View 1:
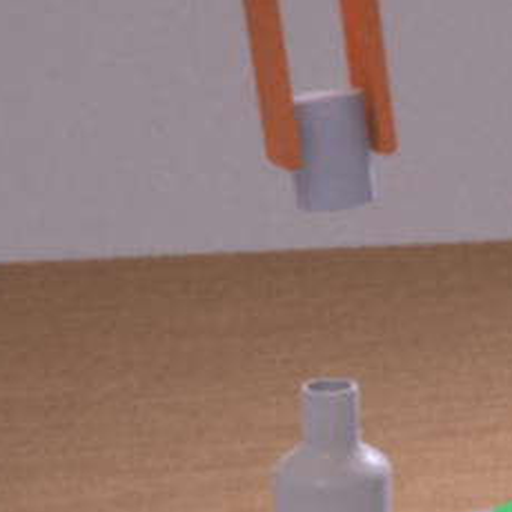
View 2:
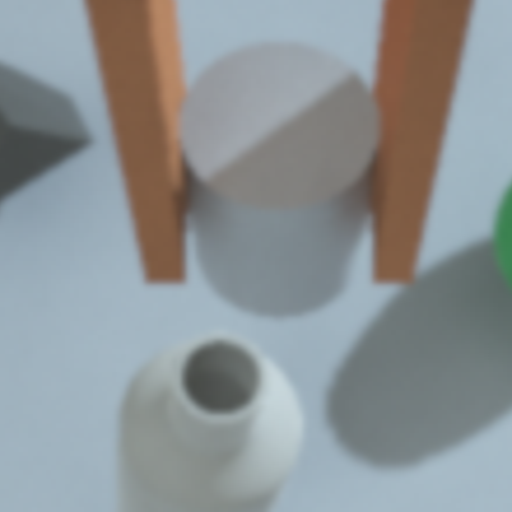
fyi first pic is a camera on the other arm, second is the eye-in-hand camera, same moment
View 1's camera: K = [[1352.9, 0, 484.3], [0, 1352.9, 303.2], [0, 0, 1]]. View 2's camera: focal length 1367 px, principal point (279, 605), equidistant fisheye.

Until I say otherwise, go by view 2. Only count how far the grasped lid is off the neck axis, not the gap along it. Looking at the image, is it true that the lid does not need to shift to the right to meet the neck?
Yes
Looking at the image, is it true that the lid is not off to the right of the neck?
No
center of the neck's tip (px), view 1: (329, 385)
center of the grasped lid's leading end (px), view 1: (337, 203)
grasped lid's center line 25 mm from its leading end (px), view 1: (322, 97)
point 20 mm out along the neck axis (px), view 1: (327, 304)
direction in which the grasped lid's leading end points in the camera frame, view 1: [0.11, 0.96, 0.26]
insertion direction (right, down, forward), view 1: [0.00, 0.98, 0.22]
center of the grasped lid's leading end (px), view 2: (279, 241)
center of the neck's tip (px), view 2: (220, 377)
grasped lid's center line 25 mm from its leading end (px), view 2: (279, 124)
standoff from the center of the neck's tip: 44 mm
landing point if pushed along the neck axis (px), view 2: (242, 379)
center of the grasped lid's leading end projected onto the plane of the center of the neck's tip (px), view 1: (342, 384)
